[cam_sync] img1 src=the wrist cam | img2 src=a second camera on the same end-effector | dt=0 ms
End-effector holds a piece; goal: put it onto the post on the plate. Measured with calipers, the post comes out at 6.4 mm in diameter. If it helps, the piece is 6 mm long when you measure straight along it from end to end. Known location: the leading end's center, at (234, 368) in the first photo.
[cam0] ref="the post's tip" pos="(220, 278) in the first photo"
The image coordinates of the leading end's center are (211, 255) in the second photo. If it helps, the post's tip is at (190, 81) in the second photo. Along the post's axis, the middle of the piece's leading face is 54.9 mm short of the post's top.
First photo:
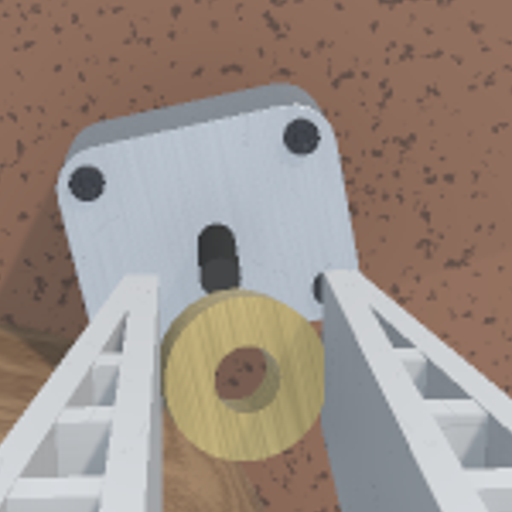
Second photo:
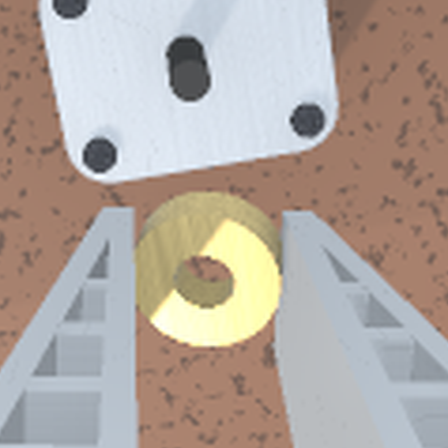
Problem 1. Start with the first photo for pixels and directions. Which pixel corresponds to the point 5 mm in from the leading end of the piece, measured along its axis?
(245, 377)
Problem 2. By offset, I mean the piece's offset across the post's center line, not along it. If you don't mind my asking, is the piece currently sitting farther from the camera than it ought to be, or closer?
closer
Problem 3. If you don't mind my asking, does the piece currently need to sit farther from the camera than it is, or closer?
farther
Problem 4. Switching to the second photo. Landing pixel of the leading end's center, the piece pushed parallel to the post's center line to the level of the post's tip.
(191, 131)
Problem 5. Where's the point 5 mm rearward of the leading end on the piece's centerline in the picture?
(205, 278)
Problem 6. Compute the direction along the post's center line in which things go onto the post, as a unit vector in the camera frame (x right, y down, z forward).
[-0.03, -0.36, 0.93]
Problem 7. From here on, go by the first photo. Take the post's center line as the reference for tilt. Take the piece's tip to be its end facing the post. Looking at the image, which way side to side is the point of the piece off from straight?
Left
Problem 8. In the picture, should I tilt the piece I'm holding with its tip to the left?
No
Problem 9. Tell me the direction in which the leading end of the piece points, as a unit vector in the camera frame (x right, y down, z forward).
[-0.18, -0.15, 0.97]
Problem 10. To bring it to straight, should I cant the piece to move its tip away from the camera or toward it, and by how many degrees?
Tip toward the camera, 9°
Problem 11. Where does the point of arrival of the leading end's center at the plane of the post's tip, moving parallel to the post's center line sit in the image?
(217, 228)
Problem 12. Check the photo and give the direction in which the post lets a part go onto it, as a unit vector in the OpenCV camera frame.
[0.00, -0.33, 0.94]
